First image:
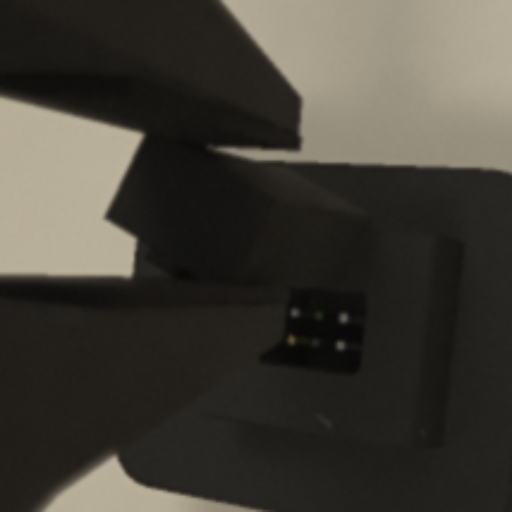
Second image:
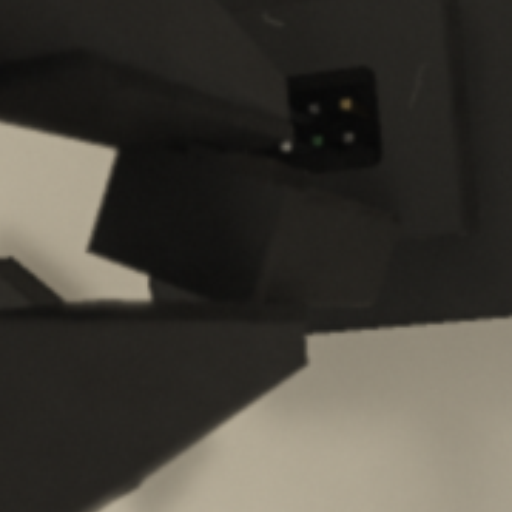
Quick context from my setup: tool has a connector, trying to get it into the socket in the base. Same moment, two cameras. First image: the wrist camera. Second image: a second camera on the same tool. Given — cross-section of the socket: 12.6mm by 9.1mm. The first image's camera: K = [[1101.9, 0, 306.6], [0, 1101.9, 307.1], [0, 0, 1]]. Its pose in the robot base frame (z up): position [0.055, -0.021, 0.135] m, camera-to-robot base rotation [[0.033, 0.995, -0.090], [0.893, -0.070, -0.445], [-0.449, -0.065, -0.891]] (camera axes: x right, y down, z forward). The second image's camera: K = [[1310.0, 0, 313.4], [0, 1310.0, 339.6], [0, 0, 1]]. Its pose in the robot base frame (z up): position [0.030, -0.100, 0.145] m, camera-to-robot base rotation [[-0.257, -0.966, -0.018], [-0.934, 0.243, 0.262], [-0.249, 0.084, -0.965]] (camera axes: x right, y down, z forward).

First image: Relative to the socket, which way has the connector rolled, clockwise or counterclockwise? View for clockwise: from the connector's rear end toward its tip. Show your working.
Across its tip, its midline runs from (294, 261) to (330, 191)
Matched to the socket, that would run from (309, 265) to (315, 187)
So it's rolled about 24° clockwise
Answer: Clockwise
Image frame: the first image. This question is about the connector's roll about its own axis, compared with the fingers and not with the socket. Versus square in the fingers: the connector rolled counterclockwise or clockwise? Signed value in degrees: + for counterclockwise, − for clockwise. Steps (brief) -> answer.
Across its tip, its midline runs from (294, 261) to (330, 191)
Square in the fingers, that would run from (309, 265) to (315, 187)
So it's rolled about 24° clockwise
Answer: -24
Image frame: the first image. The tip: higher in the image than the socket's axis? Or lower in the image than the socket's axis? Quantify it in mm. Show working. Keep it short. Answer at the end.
Tip at (312, 226), socket at (311, 328)
Gap along the axis ≈ 1.0 mm
Pushed straight in, it lands at (316, 227)
Its miss has a component of 99.7 px up in the image
Scale that way ≈ 9.22 px/mm
Offset = 99.7 / 9.22 = 10.8 mm
Answer: 10.8 mm higher
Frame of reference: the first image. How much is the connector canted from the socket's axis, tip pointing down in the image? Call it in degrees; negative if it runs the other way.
-4
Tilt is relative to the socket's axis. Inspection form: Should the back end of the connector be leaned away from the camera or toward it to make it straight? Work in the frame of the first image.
The back end should be leaned 7° away from the camera.
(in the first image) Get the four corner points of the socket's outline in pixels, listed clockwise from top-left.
(265, 281), (369, 291), (359, 377), (256, 363)
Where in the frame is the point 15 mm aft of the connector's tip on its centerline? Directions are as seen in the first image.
(256, 218)
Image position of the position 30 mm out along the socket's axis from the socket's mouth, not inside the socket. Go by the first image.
(152, 311)
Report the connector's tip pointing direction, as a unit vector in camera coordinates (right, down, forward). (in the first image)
[0.36, -0.02, 0.93]
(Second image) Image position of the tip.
(329, 243)
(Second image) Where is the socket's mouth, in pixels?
(311, 123)
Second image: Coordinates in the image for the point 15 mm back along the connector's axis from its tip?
(264, 233)
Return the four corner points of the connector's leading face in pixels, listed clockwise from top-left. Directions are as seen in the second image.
(286, 178), (404, 218), (374, 309), (257, 266)
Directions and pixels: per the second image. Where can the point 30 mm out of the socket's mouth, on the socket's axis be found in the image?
(202, 91)
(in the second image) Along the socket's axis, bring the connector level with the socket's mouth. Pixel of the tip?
(332, 242)
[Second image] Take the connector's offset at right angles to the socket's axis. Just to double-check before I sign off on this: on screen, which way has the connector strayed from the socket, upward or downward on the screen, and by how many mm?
Downward, 10.8 mm
